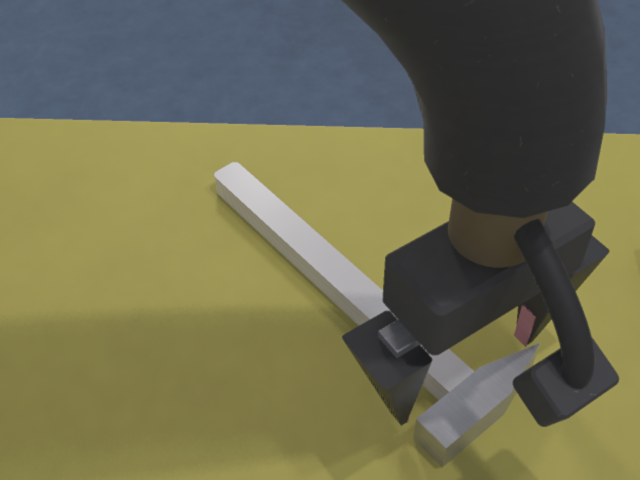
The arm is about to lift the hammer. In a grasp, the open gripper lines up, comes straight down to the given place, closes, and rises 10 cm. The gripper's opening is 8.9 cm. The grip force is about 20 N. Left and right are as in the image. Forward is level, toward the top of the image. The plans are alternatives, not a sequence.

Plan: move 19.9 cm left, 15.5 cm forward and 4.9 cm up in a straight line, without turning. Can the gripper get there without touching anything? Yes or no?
Yes

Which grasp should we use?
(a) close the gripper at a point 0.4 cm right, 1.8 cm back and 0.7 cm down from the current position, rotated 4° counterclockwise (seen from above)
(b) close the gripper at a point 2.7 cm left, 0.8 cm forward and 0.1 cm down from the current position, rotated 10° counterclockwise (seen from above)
(b)

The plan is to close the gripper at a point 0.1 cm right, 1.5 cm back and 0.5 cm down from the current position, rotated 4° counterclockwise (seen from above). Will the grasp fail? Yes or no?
Yes

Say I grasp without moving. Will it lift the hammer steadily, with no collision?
Yes.

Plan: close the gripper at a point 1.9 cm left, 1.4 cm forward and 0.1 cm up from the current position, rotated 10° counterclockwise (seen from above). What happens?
It's held firmly, and lifts cleanly.
